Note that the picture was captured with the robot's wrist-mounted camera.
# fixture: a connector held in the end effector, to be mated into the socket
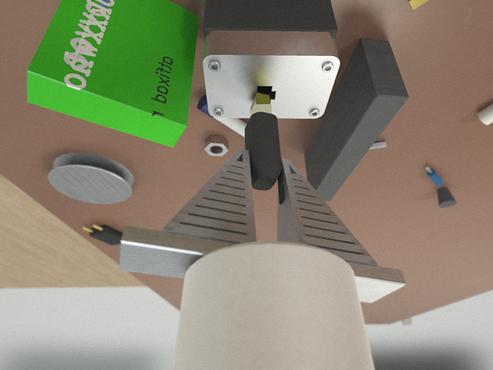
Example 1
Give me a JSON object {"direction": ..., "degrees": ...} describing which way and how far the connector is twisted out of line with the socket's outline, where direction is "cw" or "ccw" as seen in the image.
{"direction": "cw", "degrees": 17}

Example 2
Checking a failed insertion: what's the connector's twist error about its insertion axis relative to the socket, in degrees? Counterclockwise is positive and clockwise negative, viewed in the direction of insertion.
-17°

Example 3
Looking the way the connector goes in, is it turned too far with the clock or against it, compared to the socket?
With it

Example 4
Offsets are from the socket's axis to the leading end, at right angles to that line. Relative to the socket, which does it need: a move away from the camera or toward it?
toward

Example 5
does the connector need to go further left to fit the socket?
no

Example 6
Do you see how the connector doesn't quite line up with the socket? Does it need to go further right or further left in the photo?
It needs to go further right.

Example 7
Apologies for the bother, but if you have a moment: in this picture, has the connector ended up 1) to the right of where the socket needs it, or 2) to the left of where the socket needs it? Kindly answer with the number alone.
2
